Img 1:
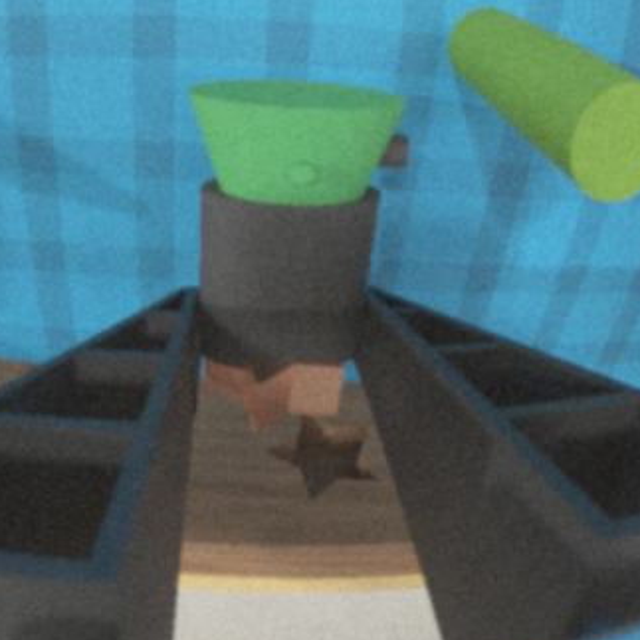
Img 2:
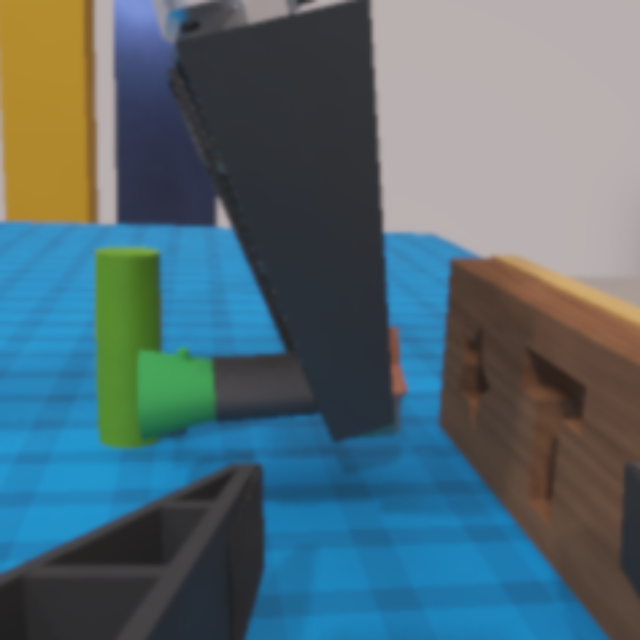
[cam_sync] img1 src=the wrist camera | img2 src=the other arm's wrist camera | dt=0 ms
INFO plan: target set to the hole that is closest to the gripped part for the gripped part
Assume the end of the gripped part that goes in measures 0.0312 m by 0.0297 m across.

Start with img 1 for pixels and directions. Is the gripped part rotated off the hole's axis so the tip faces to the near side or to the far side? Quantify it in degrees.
3.5° to the near side

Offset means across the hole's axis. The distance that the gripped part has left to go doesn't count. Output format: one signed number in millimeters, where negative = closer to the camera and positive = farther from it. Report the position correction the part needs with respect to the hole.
7.0

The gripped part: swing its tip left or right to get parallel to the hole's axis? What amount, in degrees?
1.2° left

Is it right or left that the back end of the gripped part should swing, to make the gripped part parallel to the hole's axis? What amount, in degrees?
1.2° right

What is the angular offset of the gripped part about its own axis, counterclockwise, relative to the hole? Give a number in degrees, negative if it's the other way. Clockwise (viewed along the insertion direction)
+1.5

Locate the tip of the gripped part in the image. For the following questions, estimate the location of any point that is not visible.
(273, 389)

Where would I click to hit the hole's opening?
(326, 452)

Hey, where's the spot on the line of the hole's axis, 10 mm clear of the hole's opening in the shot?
(331, 429)

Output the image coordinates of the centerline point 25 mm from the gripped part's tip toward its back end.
(282, 300)

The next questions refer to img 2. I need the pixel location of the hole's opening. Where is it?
(472, 373)

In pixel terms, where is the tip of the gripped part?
(394, 376)

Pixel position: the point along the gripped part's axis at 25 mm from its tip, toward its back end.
(306, 382)

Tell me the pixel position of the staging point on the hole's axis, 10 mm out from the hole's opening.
(440, 373)

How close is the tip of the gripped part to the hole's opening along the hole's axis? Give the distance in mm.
28.3 mm

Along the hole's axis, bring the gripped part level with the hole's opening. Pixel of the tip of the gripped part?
(490, 376)

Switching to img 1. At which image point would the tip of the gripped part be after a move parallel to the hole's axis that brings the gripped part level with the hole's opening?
(264, 462)
